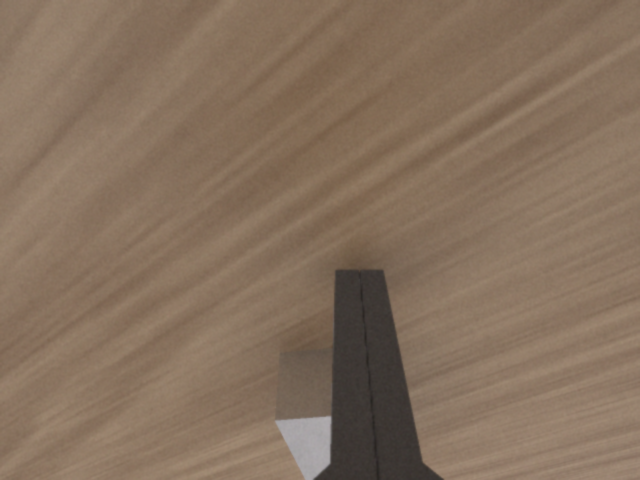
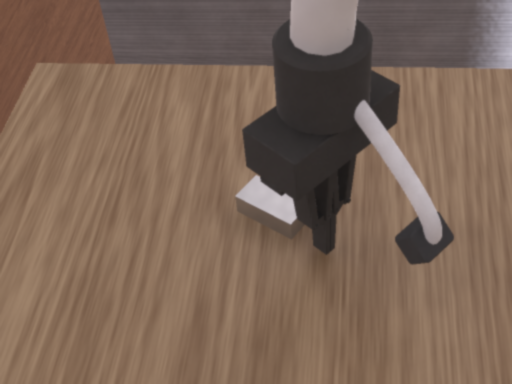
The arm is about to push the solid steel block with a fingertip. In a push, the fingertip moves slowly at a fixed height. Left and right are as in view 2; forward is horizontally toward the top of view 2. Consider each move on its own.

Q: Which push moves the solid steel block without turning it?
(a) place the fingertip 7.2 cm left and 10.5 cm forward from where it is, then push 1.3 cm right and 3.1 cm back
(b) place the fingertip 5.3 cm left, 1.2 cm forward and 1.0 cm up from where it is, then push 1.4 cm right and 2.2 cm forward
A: (a)
